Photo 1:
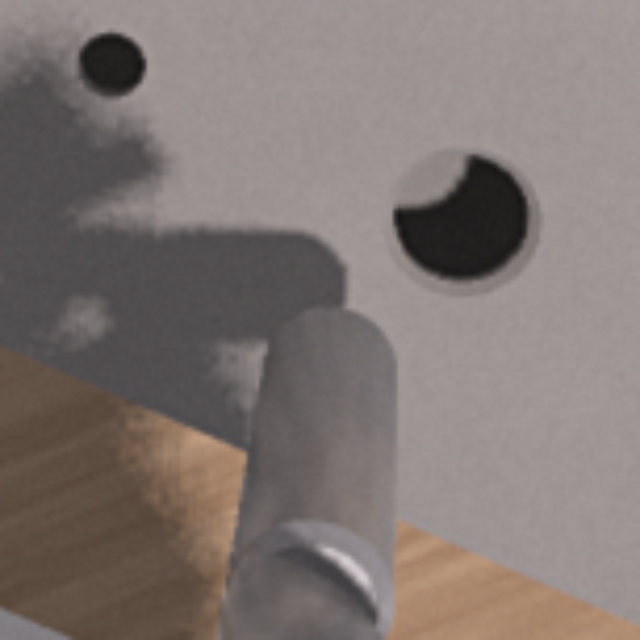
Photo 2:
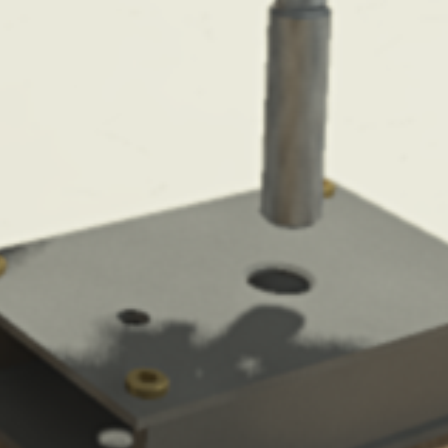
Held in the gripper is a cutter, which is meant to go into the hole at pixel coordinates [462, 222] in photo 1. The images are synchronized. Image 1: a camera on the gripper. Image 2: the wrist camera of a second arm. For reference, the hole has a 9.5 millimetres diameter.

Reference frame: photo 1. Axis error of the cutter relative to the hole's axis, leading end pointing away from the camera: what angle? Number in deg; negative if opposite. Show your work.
If it were straight, the cutter would be seen about 26° from end-on
It's seen about 22° from end-on
Its back end leans 26 - 22 = 4° toward the camera, so its leading end points away from the camera
Answer: 4
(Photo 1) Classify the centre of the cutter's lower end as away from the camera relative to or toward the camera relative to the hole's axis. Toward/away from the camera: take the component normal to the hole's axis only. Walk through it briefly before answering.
Photo 1: leading end at x=330, y=366, hole at x=462, y=222
Photo 2: leading end at x=290, y=219, hole at x=279, y=278
Let g be the gap along the axis, d the offset away from photo 1's camera, and s the offset to the right in photo 1
s ≈ -9.3 mm
In photo 1 it looks 7.8 mm out along the axis: 0.38 g + 0.92 d + 0.07 s = 7.8
In photo 2 it looks 8.3 mm out along the axis: 0.9 g - 0.13 d + 0.41 s = 8.3
Solving: g = 14.0 mm, d = 3.4 mm
Answer: away
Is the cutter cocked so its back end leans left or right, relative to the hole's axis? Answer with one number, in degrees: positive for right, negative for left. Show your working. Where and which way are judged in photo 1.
Leading end at x=330, y=366
30 mm back along its center line: x=310, y=597
If it were straight, that would be at x=327, y=633
The difference has a component of 15.0 px left
At about 19.93 px/mm, that's 15.0 / 19.93 = 0.8 mm
Its back end leans asin(0.8 / 30) = 2° that way, so its leading end points right
Answer: -2
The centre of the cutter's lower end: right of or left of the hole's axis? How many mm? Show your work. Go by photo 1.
Leading end at x=330, y=366, hole at x=462, y=222
Gap along the axis ≈ 13.9 mm
Pushed straight in, it lands at x=331, y=277
Its miss has a component of 133.6 px left
Scale that way ≈ 14.36 px/mm
Offset = 133.6 / 14.36 = 9.3 mm
Answer: 9.3 mm left
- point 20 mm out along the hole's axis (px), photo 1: x=479, y=349
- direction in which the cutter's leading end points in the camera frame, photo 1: [0.06, -0.13, 0.99]
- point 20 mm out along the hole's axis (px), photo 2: x=294, y=152
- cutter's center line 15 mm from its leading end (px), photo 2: x=295, y=118
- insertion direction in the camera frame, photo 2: [-0.08, 0.93, 0.35]
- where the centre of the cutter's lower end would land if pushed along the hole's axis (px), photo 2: x=279, y=308
